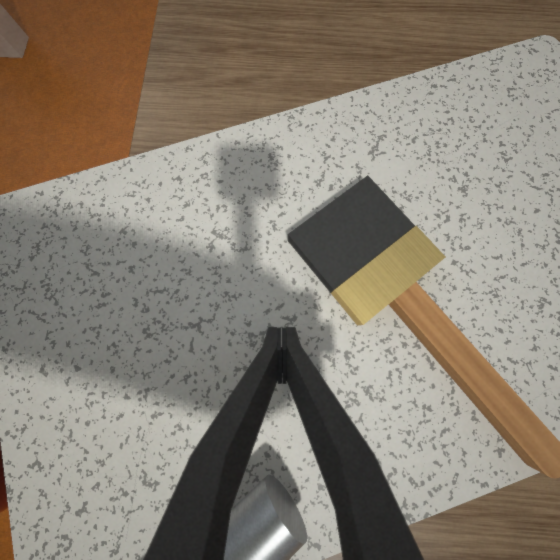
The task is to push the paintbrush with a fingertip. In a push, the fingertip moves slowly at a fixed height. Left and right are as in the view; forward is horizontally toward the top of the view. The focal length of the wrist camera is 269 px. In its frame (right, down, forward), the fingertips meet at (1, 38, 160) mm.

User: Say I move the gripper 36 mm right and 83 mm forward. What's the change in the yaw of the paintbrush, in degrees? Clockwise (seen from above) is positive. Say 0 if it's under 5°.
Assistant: 23
